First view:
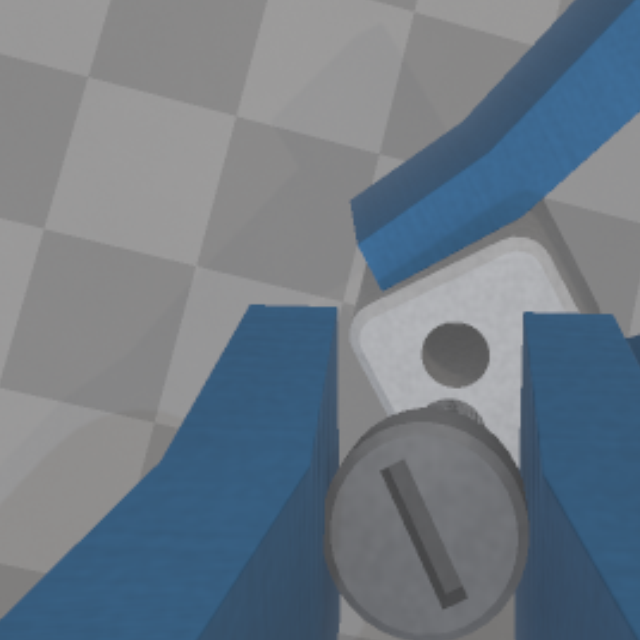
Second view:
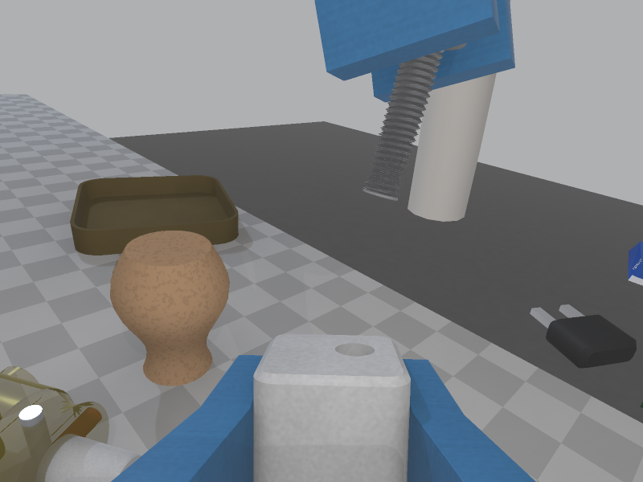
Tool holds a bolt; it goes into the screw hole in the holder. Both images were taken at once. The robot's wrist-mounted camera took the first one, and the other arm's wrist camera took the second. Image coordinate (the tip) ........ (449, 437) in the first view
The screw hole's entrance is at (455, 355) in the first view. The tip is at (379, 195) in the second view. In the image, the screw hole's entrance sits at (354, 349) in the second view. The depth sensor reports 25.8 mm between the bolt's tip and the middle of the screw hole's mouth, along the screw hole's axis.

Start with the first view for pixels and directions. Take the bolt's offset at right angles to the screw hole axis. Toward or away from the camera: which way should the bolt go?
Away from the camera
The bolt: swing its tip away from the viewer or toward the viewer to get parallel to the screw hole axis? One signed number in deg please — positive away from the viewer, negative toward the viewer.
-16
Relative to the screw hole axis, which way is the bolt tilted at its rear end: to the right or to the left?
Left
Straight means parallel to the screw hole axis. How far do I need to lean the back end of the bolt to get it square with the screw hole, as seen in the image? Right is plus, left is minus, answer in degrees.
2°
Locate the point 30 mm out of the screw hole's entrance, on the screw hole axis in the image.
(451, 510)
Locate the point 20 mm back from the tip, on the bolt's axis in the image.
(434, 492)
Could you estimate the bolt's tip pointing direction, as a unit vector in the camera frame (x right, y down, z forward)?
[0.11, 0.17, 0.98]
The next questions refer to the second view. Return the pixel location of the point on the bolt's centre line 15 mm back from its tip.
(408, 100)
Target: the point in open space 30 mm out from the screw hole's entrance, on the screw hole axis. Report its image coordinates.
(359, 169)
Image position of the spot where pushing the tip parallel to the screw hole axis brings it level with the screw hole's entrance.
(375, 353)
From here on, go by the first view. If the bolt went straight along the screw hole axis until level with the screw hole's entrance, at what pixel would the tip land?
(453, 318)
